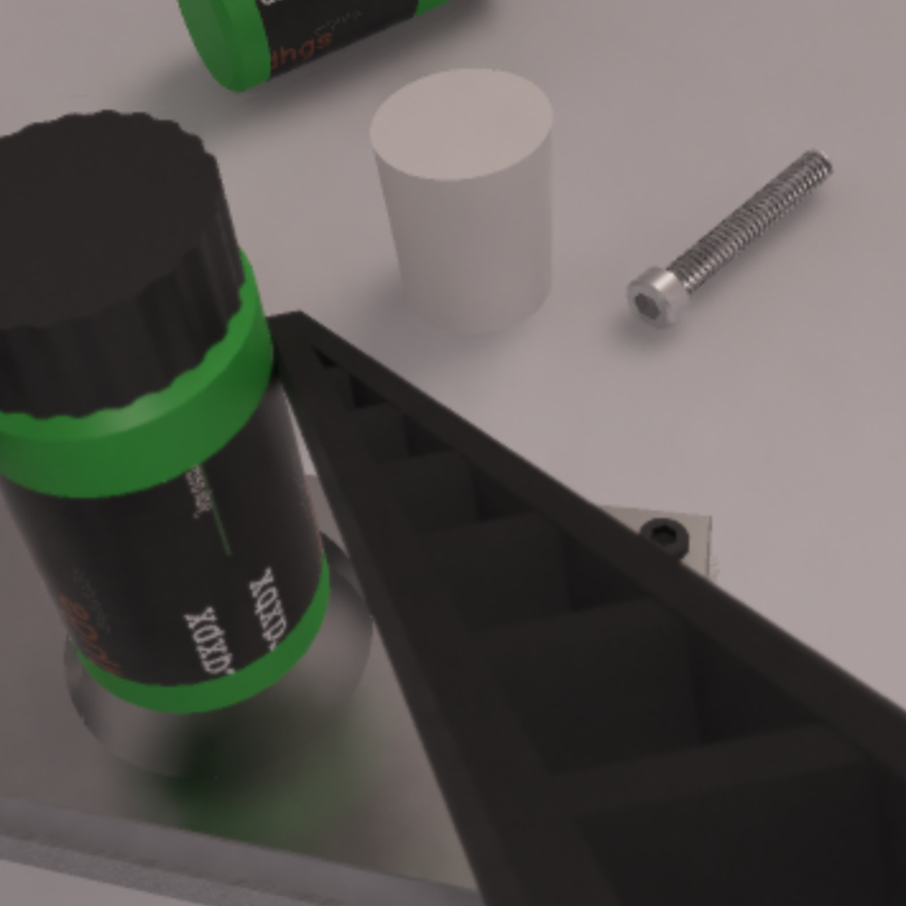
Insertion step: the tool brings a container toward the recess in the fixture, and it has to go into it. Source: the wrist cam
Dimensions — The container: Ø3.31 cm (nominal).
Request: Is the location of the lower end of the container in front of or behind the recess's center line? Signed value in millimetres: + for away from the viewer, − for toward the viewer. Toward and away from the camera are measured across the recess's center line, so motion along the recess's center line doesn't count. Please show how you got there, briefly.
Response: Lower end at (200, 602), recess at (215, 632)
Gap along the axis ≈ 11.7 mm
Pushed straight in, it lands at (219, 654)
Its miss has a component of 21.5 px toward the viewer
Scale that way ≈ 6.4 px/mm
Offset = 21.5 / 6.4 = 3.4 mm
=> -3.4
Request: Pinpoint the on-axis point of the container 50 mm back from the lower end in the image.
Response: (98, 321)
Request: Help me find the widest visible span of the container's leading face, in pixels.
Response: 232 px
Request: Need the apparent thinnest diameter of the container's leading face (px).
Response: 189 px
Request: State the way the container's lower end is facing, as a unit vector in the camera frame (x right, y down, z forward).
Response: [0.23, 0.71, 0.67]
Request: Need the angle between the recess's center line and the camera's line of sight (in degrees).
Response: 35 deg
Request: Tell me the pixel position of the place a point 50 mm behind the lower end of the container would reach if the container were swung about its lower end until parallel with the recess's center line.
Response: (97, 322)
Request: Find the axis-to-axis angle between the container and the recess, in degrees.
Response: 0 deg
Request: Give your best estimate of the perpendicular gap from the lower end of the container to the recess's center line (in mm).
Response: 3.4 mm
